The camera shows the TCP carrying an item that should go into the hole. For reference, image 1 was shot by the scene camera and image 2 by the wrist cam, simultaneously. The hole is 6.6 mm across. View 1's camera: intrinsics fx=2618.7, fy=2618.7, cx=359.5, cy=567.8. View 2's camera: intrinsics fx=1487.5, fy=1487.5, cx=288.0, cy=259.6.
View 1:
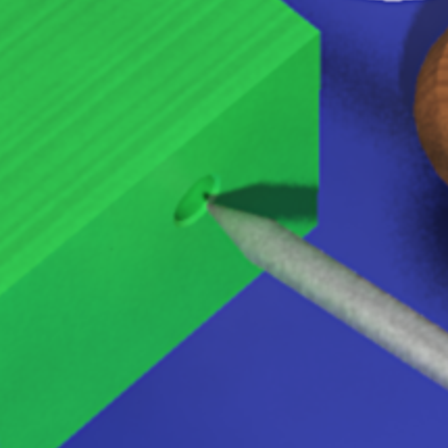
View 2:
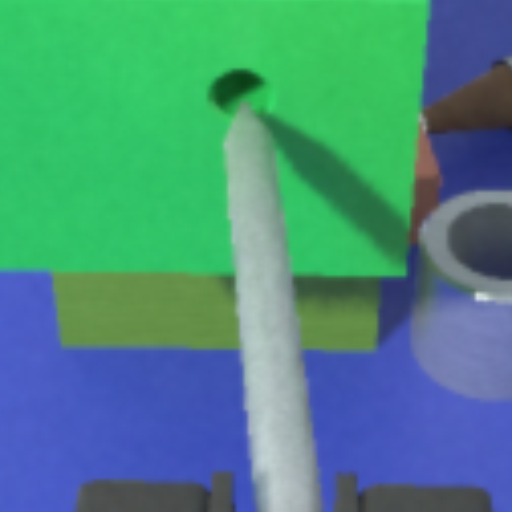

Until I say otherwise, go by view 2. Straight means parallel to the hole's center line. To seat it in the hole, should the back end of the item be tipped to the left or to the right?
left
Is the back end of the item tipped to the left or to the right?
right
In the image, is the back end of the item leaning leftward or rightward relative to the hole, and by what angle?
Rightward, 5°
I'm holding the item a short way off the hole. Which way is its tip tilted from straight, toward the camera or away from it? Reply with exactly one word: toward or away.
away
